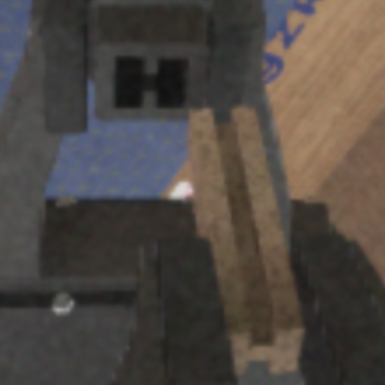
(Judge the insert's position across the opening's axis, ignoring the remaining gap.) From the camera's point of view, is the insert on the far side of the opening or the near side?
The far side

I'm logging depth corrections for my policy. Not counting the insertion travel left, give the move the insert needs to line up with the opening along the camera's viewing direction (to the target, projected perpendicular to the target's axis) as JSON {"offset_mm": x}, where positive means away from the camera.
{"offset_mm": -8.3}

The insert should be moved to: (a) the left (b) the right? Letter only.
a

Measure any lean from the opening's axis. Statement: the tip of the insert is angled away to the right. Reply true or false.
false
